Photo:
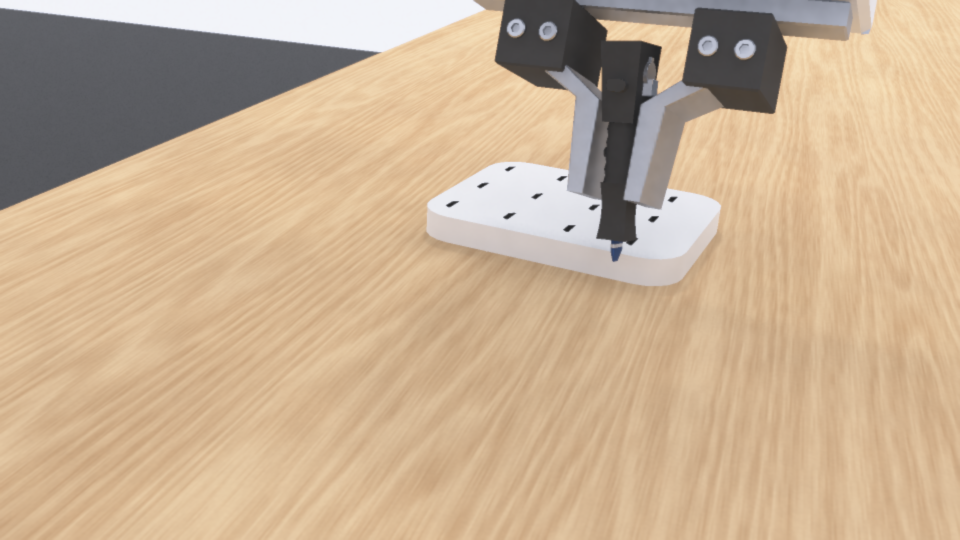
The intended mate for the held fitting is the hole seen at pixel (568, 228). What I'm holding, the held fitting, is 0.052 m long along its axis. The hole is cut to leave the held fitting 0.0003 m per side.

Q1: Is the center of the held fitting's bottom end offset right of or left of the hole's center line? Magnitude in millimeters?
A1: Right, 12 mm
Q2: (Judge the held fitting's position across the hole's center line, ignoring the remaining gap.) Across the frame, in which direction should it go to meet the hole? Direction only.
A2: left
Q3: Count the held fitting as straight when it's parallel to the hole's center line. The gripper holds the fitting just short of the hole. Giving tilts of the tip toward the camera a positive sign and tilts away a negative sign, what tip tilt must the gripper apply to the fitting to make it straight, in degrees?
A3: -14°
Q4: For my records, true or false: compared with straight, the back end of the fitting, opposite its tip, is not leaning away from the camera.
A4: False
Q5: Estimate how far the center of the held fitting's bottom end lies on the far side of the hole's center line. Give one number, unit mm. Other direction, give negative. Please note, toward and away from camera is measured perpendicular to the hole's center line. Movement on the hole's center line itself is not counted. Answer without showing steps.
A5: -21
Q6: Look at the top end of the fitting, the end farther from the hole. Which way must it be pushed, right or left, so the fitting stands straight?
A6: Right
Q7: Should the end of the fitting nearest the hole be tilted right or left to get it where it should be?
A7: left
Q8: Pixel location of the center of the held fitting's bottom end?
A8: x=614, y=261
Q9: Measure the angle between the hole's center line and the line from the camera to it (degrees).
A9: 70 degrees
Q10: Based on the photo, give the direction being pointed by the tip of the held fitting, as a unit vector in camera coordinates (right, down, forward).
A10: [-0.06, 0.99, 0.14]
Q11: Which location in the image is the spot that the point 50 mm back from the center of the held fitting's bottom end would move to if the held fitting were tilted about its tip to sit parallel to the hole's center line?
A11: x=638, y=53
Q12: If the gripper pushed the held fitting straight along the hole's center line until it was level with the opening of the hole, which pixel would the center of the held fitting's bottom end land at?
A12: x=614, y=262
